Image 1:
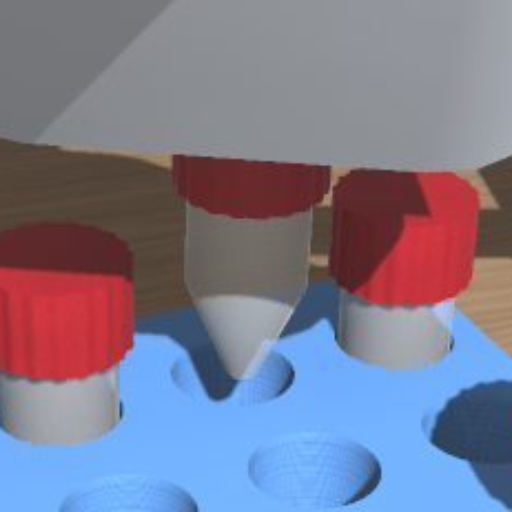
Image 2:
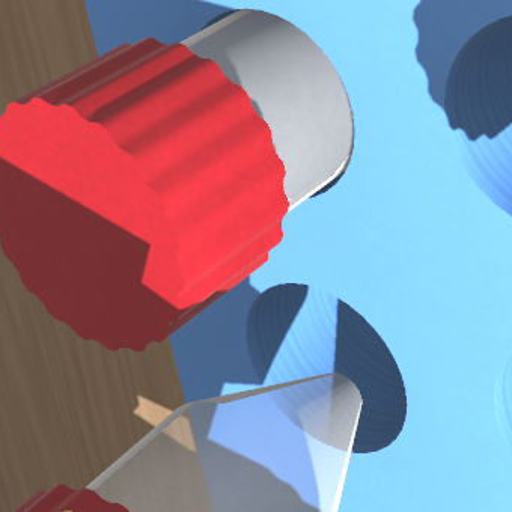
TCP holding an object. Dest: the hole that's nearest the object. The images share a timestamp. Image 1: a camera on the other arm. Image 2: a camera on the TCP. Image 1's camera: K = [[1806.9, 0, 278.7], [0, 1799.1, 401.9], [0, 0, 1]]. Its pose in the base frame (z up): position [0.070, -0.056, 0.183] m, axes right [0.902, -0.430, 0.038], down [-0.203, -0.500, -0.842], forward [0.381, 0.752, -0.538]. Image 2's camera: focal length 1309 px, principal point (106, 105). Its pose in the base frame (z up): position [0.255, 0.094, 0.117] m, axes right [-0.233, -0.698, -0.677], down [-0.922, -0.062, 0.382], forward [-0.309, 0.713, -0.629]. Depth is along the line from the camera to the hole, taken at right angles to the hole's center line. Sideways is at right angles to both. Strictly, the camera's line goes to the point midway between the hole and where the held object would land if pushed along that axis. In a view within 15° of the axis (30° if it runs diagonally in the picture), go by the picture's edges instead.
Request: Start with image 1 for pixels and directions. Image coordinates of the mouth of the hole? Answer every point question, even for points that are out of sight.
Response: (232, 372)
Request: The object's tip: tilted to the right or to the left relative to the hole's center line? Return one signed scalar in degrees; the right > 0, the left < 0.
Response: -1
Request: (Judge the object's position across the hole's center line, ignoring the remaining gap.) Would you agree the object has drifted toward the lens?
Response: Yes
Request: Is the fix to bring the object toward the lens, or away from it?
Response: Away from the lens, 4 mm.
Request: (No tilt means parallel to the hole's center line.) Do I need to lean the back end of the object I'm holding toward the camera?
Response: No.
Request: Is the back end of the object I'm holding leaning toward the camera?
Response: Yes.
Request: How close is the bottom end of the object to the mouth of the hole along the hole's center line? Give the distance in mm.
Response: 3 mm
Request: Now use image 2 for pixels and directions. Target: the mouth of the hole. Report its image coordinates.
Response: (322, 369)
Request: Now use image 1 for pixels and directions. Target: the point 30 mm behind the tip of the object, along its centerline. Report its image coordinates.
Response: (249, 210)
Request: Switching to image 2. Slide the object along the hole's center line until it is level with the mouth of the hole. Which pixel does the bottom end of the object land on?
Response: (355, 380)
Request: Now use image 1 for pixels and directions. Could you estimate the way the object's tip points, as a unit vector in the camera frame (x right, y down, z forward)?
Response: [-0.05, 0.83, 0.56]
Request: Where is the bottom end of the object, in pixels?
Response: (241, 371)
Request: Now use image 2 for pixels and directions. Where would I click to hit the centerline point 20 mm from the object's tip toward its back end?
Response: (227, 505)
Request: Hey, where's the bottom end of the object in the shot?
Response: (341, 393)
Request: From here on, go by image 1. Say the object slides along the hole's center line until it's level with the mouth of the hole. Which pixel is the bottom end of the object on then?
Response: (241, 385)
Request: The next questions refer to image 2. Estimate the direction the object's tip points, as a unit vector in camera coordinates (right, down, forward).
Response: [0.65, -0.38, 0.65]
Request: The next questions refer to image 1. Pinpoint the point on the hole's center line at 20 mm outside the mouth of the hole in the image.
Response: (235, 267)
